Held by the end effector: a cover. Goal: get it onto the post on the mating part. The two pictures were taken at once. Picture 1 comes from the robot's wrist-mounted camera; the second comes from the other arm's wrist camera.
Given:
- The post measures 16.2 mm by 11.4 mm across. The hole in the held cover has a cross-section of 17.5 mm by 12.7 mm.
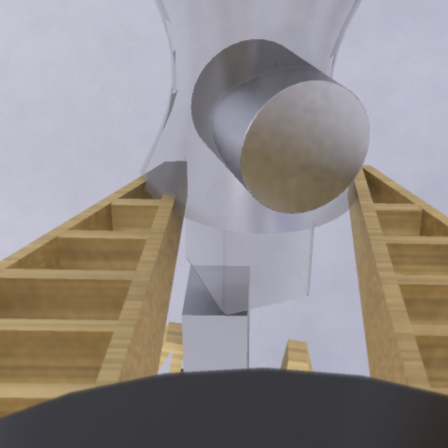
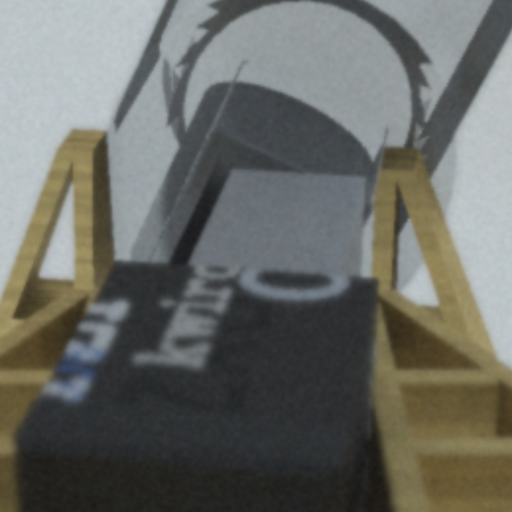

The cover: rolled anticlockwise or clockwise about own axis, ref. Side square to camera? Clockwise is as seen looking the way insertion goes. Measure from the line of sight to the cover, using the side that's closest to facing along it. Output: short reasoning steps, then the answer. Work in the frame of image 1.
Across its leading end, its midline runs from [202, 283] to [286, 266]
Square to the camera, that would run from [200, 274] to [290, 276]
So it's rolled about 23° anticlockwise
=> anticlockwise
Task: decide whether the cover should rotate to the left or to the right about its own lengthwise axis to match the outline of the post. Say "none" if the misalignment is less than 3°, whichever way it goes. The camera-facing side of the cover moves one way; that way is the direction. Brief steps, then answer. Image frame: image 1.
Across its leading end, its midline runs from [202, 283] to [286, 266]
Matched to the post, that would run from [200, 273] to [290, 276]
So it's rolled about 24° to the right
=> left
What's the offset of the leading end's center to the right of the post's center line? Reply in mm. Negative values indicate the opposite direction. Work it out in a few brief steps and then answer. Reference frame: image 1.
Leading end at [245, 275], post at [217, 289]
Gap along the axis ≈ 4.9 mm
Pushed straight on, it lands at [245, 298]
Its miss has a component of 27.6 px to the right
Scale that way ≈ 5.51 px/mm
Offset = 27.6 / 5.51 = 5.0 mm
=> 5.0
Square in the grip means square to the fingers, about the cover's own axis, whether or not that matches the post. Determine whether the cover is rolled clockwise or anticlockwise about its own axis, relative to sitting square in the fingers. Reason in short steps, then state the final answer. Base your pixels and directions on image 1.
Across its leading end, its midline runs from [202, 283] to [286, 266]
Square in the fingers, that would run from [200, 273] to [290, 276]
So it's rolled about 24° anticlockwise
=> anticlockwise
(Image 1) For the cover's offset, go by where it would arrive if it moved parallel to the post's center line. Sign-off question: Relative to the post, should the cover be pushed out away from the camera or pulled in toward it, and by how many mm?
Out away from the camera, 2.9 mm
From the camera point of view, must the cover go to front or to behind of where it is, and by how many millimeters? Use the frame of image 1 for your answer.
To behind, 2.9 mm
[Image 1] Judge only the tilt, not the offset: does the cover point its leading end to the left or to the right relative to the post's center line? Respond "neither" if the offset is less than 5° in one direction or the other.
neither
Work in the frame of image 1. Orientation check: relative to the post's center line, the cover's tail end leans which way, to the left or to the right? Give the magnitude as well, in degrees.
right, 1°
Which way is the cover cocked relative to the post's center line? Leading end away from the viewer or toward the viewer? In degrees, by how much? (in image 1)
toward, 1°
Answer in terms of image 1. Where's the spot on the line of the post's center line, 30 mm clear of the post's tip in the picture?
[216, 139]
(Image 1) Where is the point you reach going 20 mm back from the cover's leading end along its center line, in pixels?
[248, 173]
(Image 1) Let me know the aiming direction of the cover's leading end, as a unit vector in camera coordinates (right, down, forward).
[-0.05, 0.91, 0.42]
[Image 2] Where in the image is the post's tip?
[296, 259]
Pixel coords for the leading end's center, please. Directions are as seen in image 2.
[247, 259]
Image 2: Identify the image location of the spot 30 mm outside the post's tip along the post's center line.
[335, 140]
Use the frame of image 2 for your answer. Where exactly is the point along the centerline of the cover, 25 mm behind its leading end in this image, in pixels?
[281, 159]
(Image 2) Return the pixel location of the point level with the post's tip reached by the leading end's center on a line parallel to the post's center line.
[238, 282]
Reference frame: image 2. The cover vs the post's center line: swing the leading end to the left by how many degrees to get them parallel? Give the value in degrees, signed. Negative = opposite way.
1
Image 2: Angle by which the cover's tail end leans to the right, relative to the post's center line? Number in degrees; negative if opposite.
-1
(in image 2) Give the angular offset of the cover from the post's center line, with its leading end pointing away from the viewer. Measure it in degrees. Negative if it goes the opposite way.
0
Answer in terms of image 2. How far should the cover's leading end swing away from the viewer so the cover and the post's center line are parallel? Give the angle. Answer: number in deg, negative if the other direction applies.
0
